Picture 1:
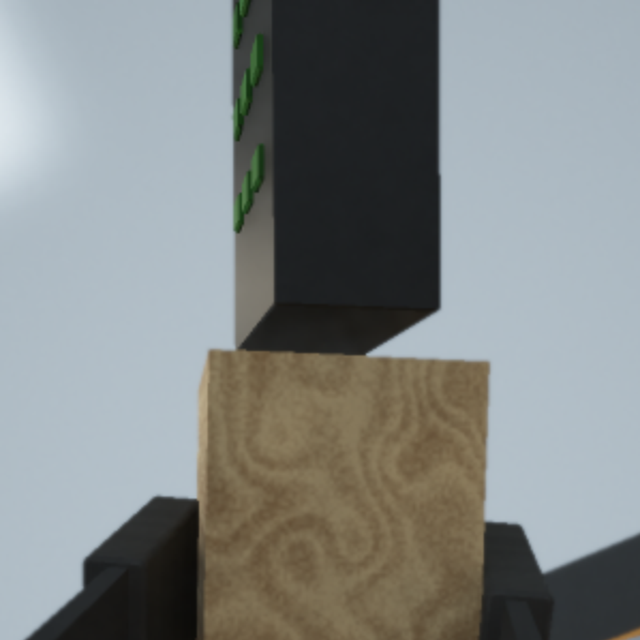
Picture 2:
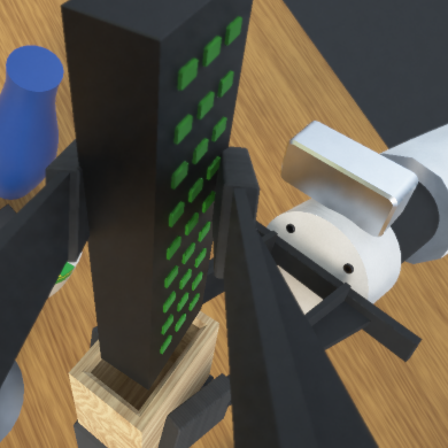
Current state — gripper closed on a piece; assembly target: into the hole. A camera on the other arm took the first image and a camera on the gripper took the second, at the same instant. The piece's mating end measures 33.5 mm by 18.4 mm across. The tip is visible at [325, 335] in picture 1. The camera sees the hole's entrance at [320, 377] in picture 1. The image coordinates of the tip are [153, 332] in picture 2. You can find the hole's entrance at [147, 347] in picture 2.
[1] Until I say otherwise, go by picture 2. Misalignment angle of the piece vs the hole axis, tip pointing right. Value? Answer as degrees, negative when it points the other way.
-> -0.2

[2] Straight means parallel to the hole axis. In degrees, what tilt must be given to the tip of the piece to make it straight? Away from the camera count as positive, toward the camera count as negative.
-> -2.2°

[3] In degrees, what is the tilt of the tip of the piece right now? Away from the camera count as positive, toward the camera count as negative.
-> +2.2°

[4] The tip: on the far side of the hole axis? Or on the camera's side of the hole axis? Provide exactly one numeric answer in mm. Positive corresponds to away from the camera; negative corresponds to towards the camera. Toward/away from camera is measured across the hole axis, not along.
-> +3

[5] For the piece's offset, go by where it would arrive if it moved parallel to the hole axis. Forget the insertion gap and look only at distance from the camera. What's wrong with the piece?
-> Too far from the camera.

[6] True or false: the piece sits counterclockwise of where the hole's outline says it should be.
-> True.

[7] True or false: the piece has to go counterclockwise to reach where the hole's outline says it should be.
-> False.

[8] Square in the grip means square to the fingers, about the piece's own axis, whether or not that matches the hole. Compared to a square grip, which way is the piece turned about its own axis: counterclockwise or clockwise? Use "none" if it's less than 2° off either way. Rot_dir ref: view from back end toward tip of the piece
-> clockwise
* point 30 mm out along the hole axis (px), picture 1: [326, 137]
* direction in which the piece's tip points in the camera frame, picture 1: [0.01, 1.00, 0.03]
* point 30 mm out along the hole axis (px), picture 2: [148, 297]
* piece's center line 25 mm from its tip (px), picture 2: [154, 292]
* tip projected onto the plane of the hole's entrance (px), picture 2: [152, 339]
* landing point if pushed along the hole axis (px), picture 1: [324, 374]

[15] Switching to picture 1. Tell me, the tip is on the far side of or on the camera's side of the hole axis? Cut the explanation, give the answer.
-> camera's side

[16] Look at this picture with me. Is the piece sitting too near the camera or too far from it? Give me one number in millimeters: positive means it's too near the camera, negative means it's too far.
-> +3 mm

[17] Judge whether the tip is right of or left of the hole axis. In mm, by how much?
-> 0 mm

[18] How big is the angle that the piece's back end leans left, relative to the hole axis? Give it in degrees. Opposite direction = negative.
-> +1.7
